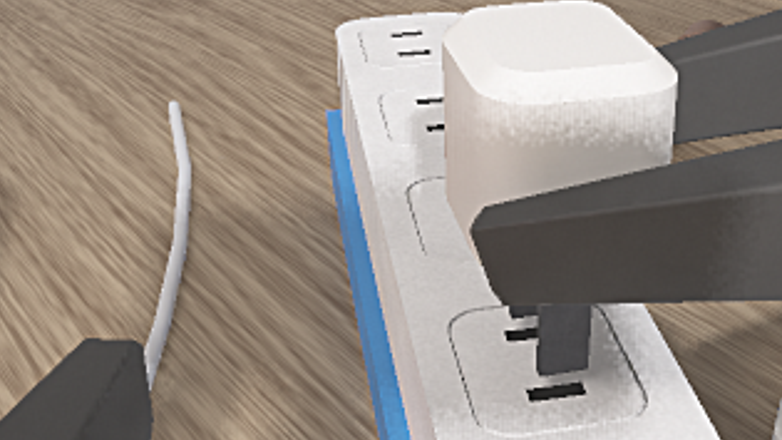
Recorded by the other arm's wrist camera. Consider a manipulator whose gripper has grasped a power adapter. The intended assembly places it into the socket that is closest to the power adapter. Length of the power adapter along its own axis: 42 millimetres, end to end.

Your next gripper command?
Roll the power adapter 3° clockwise, as seen from its upper end. Then guide it straight in.

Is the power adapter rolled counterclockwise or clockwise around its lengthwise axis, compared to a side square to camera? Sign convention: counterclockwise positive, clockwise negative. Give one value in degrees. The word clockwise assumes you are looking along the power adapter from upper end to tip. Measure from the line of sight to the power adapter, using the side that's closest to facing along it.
+19

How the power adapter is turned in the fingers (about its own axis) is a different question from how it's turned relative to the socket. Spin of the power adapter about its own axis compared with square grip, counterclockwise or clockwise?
Counterclockwise

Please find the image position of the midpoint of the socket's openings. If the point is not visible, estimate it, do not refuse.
[543, 361]

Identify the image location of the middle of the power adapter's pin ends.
[546, 342]

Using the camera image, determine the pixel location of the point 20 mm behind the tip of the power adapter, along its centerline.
[551, 206]

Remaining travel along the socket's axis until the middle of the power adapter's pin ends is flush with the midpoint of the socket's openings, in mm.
3.2 mm

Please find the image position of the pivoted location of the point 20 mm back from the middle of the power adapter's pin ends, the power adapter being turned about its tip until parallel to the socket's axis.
[551, 206]

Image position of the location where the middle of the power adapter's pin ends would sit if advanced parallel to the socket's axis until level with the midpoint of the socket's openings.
[546, 361]
